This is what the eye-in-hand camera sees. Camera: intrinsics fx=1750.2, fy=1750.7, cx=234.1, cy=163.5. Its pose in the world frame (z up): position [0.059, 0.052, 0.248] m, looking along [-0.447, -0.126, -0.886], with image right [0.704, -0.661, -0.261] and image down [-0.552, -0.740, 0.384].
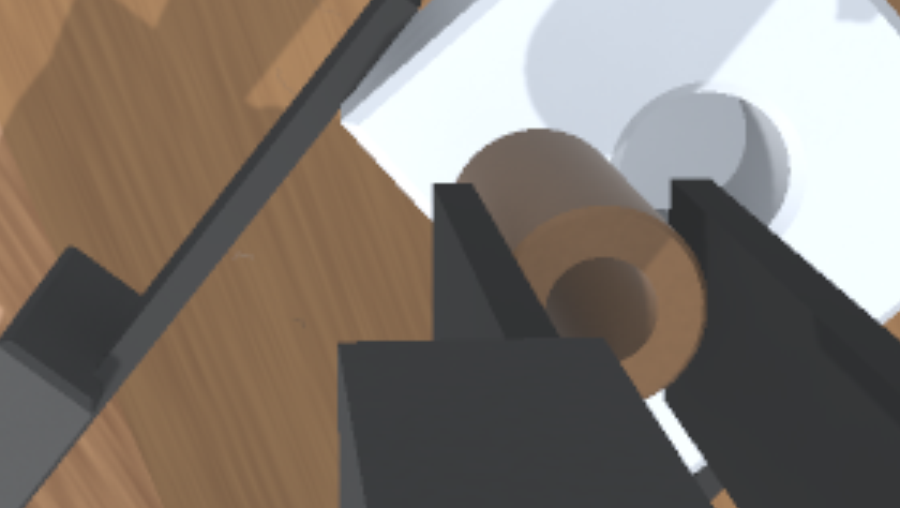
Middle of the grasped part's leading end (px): (536, 215)
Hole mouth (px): (707, 177)
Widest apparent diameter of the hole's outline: 173 px
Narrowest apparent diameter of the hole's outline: 162 px
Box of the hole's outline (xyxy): [621, 94, 793, 259]
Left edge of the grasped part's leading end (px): (447, 215)
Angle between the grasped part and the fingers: 0°
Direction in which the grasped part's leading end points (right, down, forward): [0.00, -0.22, 0.98]
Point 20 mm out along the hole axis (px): (753, 228)
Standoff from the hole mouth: 12 mm
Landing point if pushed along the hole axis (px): (523, 187)
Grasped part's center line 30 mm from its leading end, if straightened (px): (579, 311)

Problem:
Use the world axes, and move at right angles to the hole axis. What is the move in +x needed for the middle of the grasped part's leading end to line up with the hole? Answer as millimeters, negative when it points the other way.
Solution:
14

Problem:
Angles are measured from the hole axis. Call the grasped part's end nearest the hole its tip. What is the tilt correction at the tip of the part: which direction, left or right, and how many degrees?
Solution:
Right, 3°

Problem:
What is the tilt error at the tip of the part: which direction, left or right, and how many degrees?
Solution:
Left, 3°

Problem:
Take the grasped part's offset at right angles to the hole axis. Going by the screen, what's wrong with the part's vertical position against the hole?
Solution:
It's low

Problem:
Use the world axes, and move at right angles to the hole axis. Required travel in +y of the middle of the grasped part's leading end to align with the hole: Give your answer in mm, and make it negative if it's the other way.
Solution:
-11

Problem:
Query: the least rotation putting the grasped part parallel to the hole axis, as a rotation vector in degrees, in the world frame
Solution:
[-2, -2, 1]

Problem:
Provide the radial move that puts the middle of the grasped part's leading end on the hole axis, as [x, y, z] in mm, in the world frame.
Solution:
[13.8, -11.0, -3.9]
